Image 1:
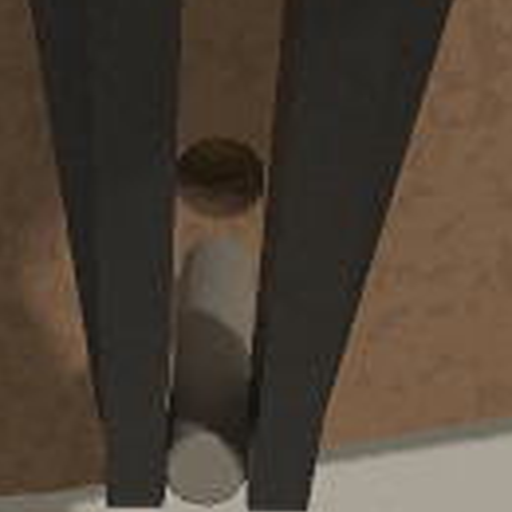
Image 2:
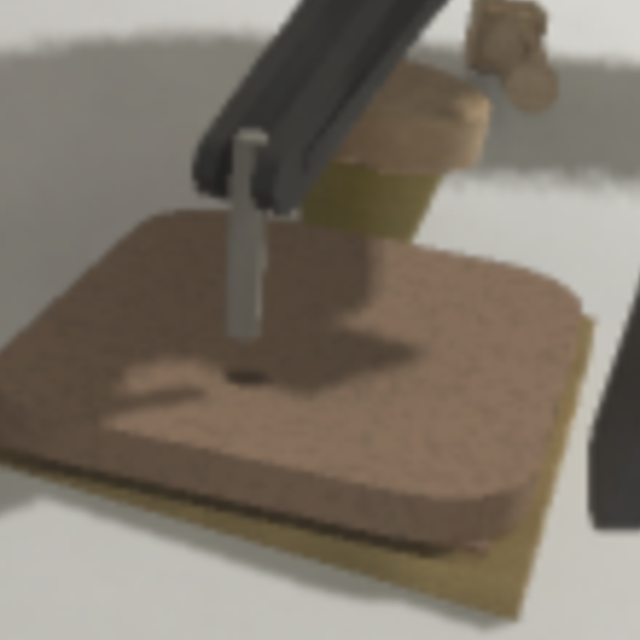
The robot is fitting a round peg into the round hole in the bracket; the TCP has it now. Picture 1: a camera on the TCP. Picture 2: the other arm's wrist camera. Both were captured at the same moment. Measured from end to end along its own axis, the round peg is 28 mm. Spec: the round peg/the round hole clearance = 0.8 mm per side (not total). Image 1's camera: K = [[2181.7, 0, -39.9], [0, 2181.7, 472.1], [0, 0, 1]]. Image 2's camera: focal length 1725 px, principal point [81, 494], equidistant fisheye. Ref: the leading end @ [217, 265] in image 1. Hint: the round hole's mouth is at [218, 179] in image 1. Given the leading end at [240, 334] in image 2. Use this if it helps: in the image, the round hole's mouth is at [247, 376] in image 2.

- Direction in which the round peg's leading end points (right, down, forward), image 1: [0.13, -0.52, 0.85]
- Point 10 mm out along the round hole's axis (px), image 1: [219, 238]
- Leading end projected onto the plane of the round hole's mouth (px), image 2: [235, 384]
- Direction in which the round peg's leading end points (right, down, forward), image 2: [-0.02, 0.89, 0.46]
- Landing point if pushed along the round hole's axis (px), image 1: [216, 220]

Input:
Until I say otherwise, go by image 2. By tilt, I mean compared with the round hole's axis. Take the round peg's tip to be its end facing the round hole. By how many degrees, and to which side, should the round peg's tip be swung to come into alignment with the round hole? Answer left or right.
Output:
2 degrees, left

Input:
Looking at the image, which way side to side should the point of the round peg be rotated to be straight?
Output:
Left
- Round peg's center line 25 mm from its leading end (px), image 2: [251, 159]
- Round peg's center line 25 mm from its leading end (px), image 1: [206, 444]

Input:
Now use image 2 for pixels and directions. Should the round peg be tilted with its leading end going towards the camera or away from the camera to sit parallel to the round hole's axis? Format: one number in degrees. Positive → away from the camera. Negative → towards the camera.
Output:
1

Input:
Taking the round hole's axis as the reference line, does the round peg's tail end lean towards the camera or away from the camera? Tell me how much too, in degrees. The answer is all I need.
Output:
Away, 1 degree
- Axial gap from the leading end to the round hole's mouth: 7.6 mm
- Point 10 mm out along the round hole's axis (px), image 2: [253, 310]
